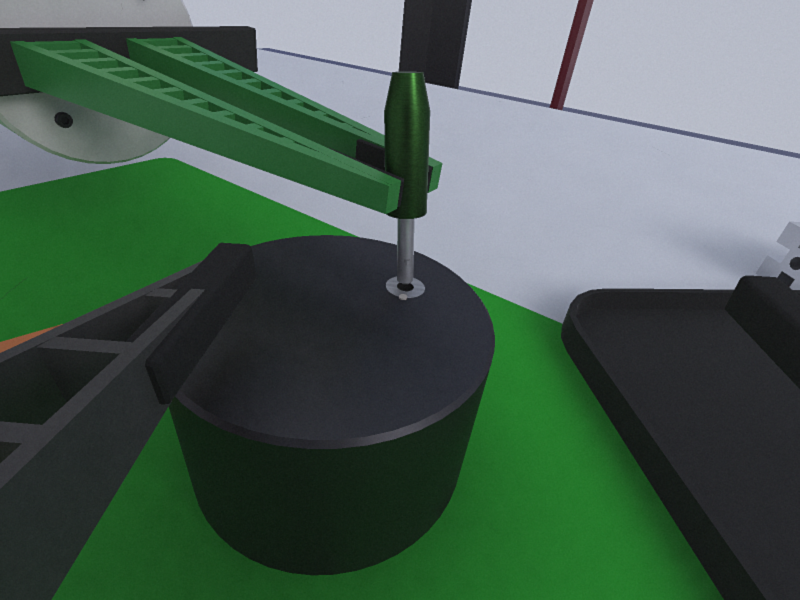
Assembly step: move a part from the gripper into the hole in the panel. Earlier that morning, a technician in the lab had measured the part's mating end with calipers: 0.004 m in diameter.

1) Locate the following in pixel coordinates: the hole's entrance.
(405, 286)
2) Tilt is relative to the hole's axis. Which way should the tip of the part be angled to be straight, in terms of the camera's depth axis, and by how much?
Away from the camera, 5°
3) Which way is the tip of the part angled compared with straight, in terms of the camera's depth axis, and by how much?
Toward the camera, 5°
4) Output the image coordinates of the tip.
(405, 282)
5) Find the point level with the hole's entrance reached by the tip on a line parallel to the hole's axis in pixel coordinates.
(404, 284)
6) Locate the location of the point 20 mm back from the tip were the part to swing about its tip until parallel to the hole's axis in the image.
(414, 207)
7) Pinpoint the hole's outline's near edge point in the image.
(404, 291)
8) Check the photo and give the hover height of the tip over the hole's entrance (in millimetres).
0.7 mm
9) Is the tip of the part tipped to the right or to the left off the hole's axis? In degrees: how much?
Right, 5 degrees
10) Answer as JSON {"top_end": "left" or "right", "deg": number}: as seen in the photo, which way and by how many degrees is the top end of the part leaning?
{"top_end": "left", "deg": 5}
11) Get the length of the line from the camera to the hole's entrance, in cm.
11.0 cm
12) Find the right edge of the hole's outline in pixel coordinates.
(413, 287)
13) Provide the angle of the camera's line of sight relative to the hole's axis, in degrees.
57 degrees
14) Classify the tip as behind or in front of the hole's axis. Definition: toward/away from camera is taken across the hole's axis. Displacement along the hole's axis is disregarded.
Behind
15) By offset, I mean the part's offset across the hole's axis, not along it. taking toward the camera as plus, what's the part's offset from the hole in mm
-1.0 mm
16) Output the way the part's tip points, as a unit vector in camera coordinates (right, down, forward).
[-0.01, 0.87, 0.49]
